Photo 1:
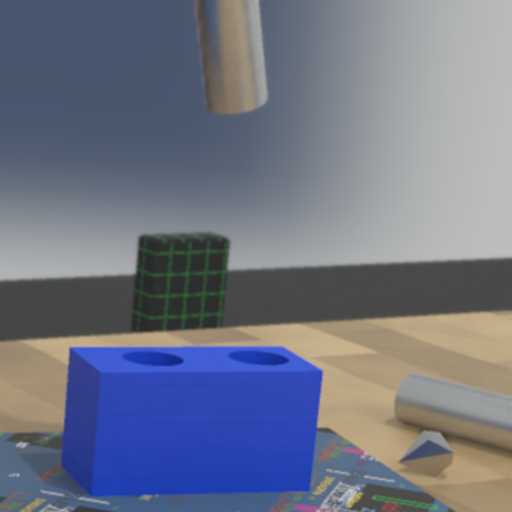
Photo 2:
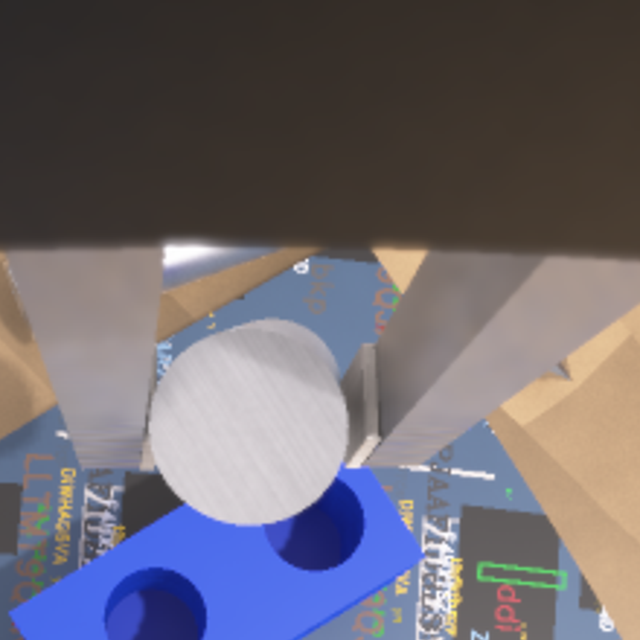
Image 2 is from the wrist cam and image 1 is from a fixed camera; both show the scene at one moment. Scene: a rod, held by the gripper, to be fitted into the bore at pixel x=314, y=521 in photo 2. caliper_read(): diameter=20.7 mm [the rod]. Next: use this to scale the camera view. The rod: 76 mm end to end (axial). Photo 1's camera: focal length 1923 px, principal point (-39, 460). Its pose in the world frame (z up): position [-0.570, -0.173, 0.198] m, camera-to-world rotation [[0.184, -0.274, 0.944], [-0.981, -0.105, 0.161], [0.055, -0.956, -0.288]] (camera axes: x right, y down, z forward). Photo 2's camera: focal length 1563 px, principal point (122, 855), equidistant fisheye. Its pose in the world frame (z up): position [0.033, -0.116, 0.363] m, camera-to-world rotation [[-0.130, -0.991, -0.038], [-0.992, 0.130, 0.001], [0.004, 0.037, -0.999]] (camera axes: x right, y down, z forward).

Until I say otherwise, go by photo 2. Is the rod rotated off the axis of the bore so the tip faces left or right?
right
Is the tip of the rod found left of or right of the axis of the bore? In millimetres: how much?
left, 17 mm
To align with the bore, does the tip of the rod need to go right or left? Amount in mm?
right, 17 mm
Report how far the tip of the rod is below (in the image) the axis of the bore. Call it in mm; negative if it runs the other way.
-5
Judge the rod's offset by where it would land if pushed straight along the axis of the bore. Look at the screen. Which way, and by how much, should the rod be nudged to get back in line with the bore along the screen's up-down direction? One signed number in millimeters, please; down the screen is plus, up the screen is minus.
+5 mm
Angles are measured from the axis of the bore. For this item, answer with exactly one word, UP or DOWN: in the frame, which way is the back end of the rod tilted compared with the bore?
DOWN
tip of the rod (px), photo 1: (236, 101)
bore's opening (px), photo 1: (258, 357)
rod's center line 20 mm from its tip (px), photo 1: (230, 45)
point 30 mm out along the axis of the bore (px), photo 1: (267, 272)
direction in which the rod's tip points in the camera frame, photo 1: [0.17, 0.84, 0.52]
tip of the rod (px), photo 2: (272, 386)
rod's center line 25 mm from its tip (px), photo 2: (266, 396)
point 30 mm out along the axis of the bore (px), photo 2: (334, 493)
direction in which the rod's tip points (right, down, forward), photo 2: [0.13, -0.35, 0.93]
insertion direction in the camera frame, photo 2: [0.00, -0.04, 1.00]
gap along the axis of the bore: 85 mm
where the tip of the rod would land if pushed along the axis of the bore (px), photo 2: (231, 493)
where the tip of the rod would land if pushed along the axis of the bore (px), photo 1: (212, 348)
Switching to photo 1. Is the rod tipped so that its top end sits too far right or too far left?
left
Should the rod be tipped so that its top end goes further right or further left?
right
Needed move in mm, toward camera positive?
8 mm
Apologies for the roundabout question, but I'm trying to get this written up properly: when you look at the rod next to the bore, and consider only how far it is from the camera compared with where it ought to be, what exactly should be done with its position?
Move it closer to the camera
